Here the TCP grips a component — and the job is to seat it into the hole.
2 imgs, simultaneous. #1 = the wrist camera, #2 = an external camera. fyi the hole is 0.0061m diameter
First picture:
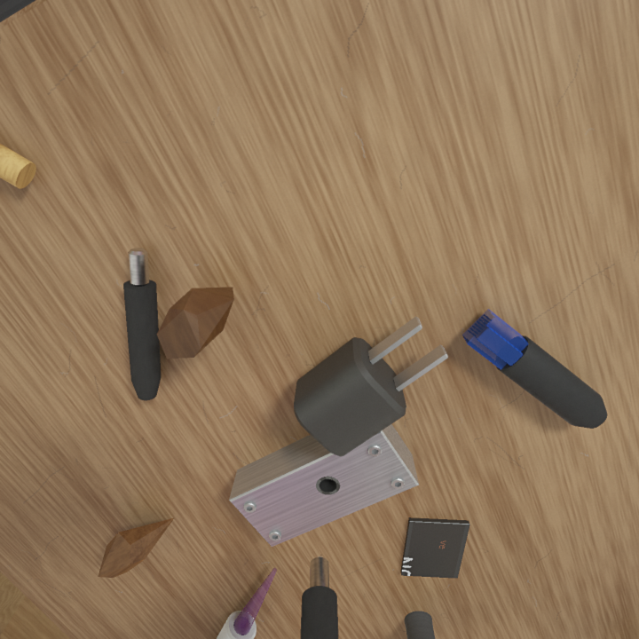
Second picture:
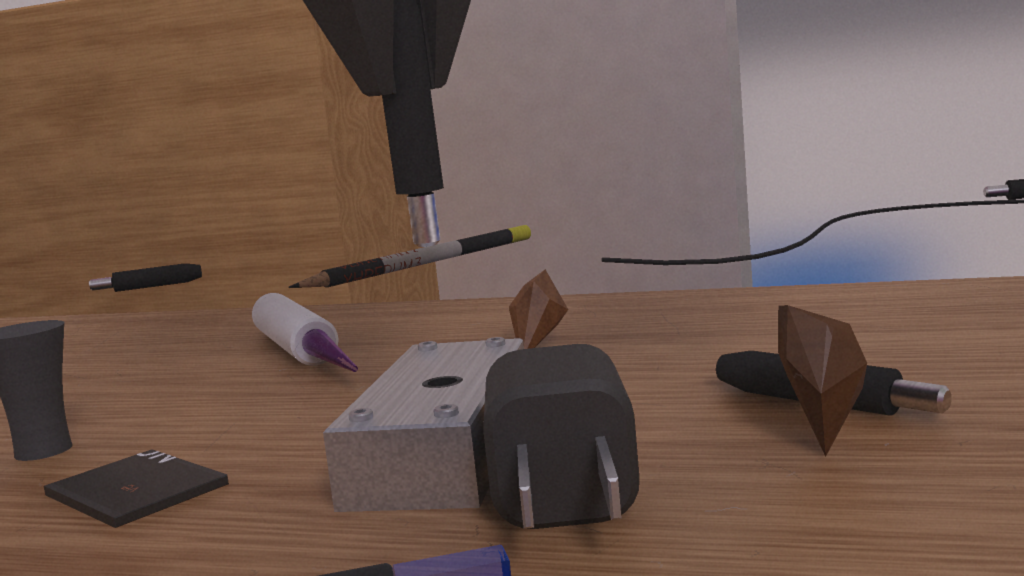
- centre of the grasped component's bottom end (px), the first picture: (319, 561)
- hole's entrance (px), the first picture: (328, 485)
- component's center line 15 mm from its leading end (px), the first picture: (319, 612)
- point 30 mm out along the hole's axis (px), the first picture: (326, 563)
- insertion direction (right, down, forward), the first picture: [0.03, -0.41, 0.91]
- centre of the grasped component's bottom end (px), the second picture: (427, 245)
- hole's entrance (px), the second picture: (442, 381)
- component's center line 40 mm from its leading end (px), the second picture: (399, 41)
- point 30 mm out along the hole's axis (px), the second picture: (425, 235)
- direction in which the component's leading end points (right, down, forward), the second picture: [0.12, 0.97, 0.20]
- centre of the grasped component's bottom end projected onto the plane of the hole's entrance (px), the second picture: (443, 378)
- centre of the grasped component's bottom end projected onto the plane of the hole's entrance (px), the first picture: (321, 489)
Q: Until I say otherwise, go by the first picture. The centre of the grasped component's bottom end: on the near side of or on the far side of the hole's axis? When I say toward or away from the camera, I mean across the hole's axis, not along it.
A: far side
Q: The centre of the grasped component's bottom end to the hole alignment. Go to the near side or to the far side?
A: near side
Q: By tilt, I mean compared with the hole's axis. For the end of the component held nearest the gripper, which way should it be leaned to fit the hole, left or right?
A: left
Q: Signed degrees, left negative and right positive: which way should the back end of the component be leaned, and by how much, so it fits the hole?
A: -2°
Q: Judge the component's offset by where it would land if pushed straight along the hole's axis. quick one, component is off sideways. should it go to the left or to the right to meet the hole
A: to the right
